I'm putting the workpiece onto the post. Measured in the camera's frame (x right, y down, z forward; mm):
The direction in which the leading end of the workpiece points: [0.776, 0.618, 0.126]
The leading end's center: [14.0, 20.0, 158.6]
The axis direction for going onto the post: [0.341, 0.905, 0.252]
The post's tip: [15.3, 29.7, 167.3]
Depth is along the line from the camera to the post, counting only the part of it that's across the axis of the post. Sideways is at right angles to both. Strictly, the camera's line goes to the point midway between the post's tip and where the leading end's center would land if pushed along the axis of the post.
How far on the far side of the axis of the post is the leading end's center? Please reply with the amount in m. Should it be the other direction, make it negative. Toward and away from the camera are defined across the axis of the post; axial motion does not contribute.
-0.006
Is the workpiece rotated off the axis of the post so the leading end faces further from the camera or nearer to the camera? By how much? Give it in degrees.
5° nearer
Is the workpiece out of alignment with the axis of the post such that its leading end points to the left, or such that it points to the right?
Right
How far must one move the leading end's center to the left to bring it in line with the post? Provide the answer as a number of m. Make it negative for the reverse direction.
0.002
